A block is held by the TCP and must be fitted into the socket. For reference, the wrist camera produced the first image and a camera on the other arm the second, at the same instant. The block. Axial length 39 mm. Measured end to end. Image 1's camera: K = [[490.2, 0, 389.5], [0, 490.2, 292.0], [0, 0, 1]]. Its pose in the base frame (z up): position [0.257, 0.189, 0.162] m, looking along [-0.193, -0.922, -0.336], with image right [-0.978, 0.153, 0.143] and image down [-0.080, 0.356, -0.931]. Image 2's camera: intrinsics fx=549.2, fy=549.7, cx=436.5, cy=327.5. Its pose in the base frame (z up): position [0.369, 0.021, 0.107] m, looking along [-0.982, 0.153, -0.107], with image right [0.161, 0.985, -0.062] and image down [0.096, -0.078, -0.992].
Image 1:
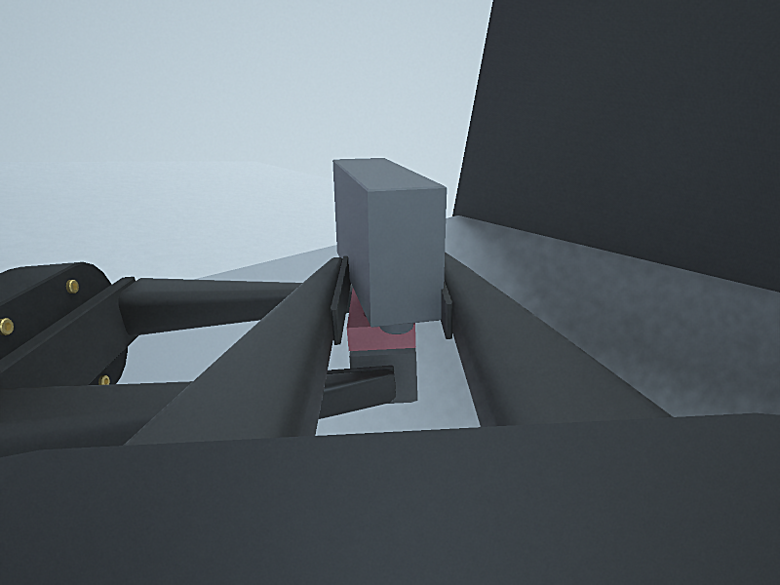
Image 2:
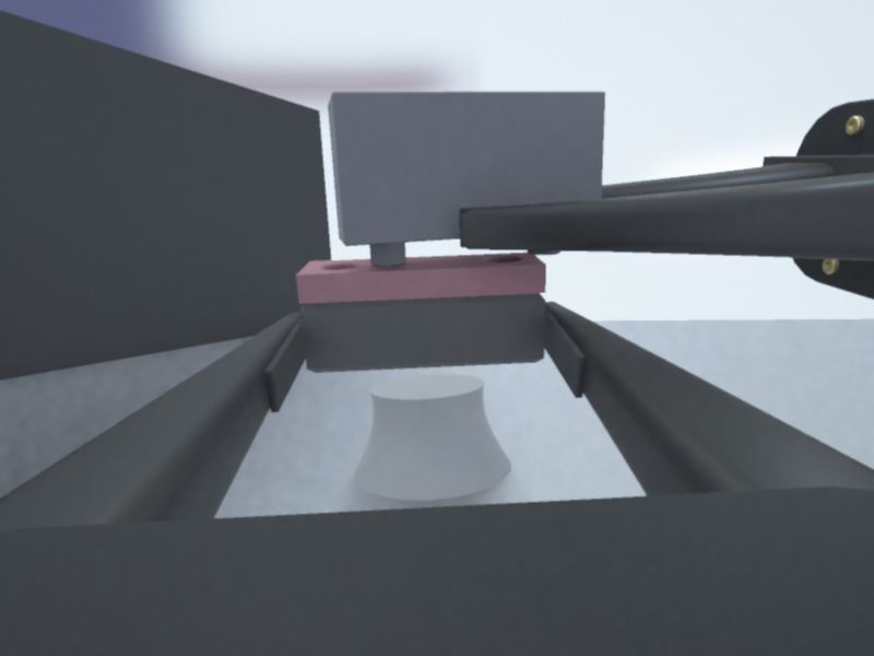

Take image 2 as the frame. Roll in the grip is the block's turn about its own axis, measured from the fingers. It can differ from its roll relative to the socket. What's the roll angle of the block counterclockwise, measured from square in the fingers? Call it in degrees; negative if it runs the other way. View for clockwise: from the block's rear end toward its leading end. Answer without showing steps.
12
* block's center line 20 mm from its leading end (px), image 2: (467, 178)
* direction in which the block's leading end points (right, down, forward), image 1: [0.01, 0.93, 0.36]
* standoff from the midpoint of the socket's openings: 0.4 mm
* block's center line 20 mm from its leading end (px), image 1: (379, 235)
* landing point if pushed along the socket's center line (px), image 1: (380, 301)
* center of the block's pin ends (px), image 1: (380, 299)
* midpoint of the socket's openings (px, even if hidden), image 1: (380, 287)
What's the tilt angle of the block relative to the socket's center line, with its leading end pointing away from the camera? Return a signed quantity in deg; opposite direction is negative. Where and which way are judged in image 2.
-2
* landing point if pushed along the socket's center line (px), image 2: (469, 260)
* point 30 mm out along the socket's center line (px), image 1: (375, 195)
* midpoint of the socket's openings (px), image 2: (421, 262)
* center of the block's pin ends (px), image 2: (469, 259)
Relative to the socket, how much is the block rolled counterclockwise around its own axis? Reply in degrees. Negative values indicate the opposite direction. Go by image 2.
12
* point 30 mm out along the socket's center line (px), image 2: (416, 138)
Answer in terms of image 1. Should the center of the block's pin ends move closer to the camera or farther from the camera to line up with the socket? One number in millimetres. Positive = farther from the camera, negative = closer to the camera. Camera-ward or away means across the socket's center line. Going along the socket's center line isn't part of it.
12.2
